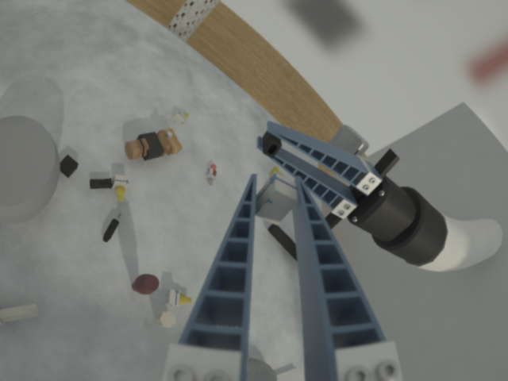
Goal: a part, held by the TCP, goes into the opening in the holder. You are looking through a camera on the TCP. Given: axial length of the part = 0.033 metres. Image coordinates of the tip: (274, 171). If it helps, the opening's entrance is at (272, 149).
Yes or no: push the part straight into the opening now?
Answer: Yes. It's lined up and straight, so guide it straight in.

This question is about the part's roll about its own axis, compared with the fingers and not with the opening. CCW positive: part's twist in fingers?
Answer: -29°

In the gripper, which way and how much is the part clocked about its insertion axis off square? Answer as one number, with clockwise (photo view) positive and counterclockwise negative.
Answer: 29°
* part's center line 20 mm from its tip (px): (275, 192)
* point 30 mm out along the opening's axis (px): (274, 172)
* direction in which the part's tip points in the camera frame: [0.05, -0.59, 0.80]
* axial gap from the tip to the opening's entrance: 29 mm
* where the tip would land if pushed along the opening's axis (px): (272, 149)
